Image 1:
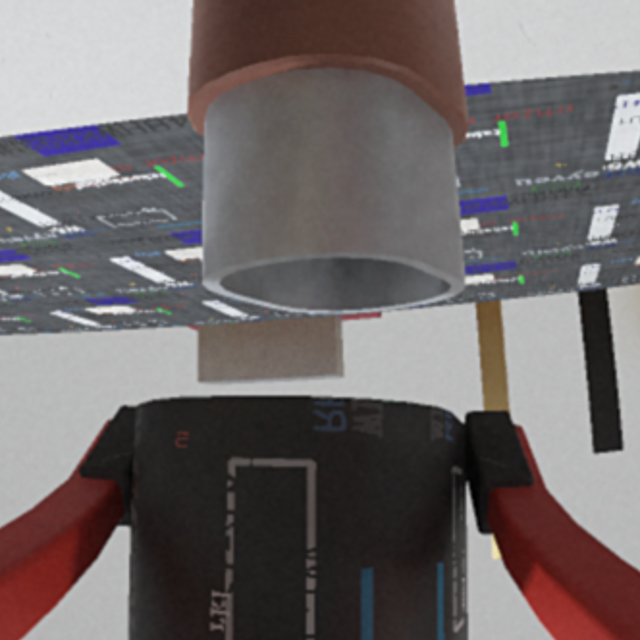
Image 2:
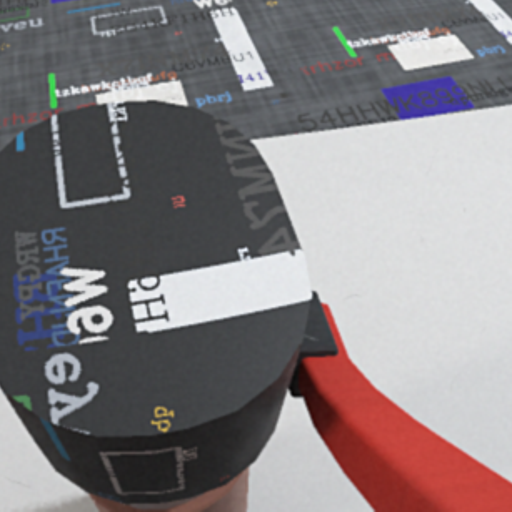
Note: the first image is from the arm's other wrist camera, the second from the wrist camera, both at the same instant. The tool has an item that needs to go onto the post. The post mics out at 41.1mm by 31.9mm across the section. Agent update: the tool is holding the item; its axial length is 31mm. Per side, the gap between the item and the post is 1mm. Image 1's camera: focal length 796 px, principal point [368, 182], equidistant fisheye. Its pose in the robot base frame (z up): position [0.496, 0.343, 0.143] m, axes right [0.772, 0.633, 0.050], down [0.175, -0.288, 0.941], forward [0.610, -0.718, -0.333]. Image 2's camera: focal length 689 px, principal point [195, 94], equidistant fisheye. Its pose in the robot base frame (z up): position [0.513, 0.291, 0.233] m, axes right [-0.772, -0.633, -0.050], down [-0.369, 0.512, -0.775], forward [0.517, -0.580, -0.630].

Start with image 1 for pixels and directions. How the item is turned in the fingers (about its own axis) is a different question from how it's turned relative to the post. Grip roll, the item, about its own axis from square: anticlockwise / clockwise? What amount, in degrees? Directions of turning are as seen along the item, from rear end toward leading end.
Anticlockwise, 12°
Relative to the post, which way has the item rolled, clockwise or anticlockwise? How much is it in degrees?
Clockwise, 16°
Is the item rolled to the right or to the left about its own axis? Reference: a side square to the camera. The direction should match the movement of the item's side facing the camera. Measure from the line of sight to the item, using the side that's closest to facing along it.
Left
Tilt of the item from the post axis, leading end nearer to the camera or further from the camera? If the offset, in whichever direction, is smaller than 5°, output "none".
none
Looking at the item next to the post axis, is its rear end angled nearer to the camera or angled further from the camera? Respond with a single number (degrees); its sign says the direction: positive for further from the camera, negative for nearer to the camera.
-4
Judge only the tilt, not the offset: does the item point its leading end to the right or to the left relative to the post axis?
Right
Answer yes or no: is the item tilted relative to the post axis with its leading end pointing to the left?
No
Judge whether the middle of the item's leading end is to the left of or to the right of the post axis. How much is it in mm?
Left, 4.8 mm
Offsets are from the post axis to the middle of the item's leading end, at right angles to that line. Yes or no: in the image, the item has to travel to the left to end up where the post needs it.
No
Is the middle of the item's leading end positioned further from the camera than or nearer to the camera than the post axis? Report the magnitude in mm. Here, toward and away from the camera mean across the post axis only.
Nearer, 7.7 mm
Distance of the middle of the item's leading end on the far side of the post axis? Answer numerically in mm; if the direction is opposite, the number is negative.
-7.7
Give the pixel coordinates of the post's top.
[339, 288]
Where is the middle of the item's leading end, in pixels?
[309, 421]
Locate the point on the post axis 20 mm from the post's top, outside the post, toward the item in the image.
[345, 428]
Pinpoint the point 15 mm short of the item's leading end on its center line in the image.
[307, 536]
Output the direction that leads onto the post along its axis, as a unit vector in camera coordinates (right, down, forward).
[-0.05, -0.94, 0.33]
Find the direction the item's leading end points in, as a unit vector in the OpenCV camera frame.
[0.00, -0.92, 0.40]
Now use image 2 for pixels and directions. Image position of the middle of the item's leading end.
[145, 355]
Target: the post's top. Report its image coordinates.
[134, 368]
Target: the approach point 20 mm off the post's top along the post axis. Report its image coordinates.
[119, 310]
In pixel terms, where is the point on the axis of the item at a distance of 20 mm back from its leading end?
[136, 290]
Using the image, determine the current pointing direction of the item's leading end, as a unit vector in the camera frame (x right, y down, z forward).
[0.00, 0.73, 0.68]
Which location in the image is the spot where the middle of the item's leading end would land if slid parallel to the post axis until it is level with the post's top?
[157, 406]
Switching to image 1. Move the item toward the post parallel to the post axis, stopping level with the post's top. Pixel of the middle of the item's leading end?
[303, 277]
